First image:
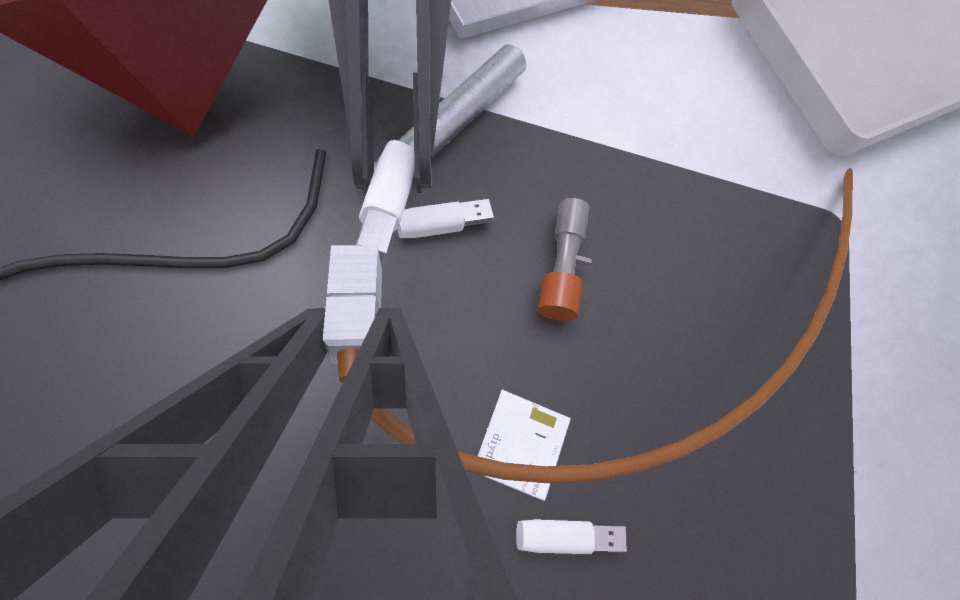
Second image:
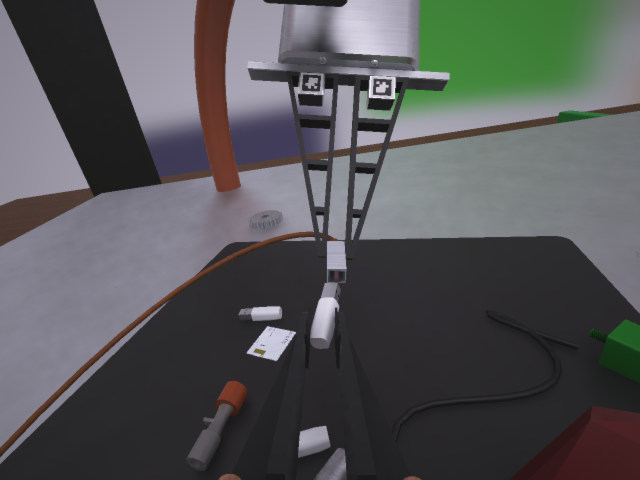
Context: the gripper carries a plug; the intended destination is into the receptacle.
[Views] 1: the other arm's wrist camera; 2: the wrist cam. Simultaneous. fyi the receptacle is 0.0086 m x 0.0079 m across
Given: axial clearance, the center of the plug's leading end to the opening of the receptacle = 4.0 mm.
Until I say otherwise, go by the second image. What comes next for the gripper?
Swing the plug's rear end 12° right, pivoting on its tip. Twist it 22° clockwise, as seen from its rear end. Move the plug 2.0 mm right and 4.5 mm to the near side. Then push it straight in.
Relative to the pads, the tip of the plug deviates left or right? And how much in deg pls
Right, 12°
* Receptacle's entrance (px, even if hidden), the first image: (357,259)
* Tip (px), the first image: (367,256)
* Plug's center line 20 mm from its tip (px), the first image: (386,197)
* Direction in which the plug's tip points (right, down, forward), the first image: [-0.15, 0.83, -0.54]
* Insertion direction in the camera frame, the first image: [0.05, 0.86, -0.51]
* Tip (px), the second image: (333,286)
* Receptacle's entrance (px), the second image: (336,276)
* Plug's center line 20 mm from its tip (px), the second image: (326,315)
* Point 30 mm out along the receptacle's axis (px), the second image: (338,319)
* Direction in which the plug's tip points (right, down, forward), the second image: [0.22, -0.64, 0.74]
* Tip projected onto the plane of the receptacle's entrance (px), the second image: (333,281)
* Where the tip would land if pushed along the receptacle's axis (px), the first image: (367,269)
